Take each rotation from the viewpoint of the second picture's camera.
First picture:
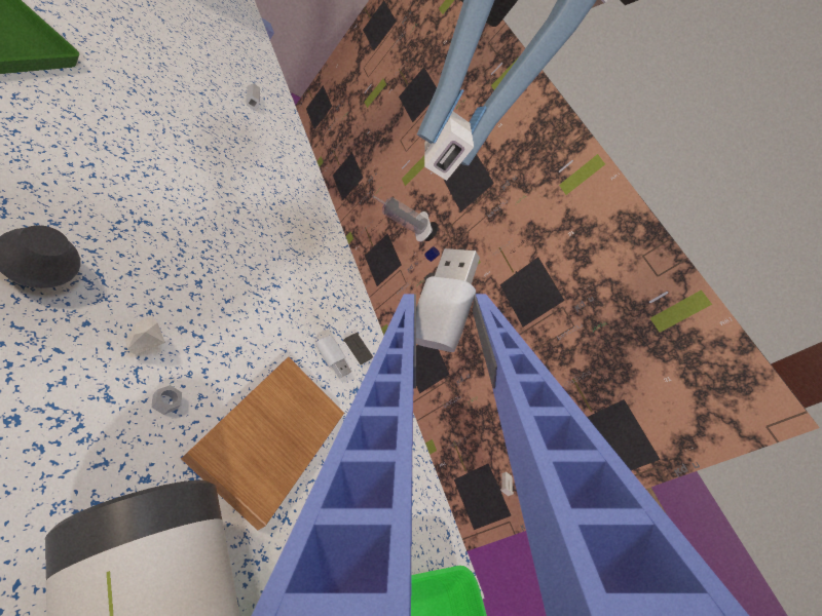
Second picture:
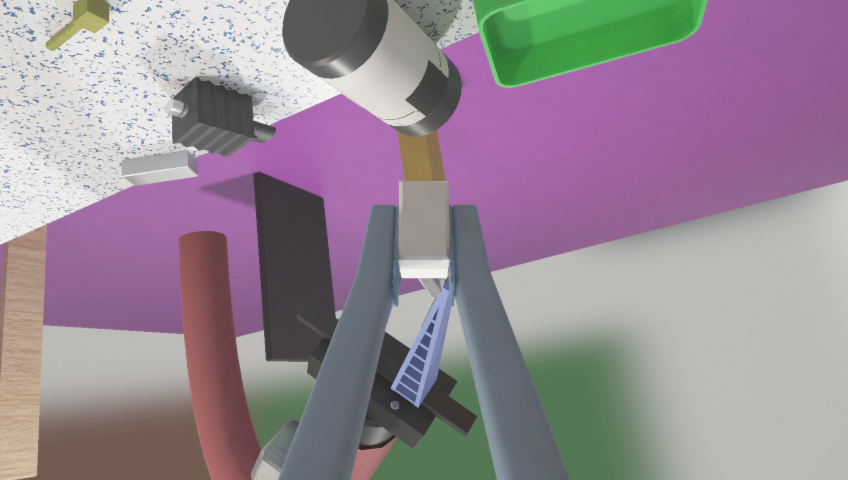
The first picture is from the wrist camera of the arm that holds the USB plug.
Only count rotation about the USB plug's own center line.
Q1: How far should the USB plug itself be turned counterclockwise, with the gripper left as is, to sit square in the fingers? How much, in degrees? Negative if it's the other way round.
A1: 28
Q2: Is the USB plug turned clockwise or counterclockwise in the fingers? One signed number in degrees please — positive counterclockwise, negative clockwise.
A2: -28
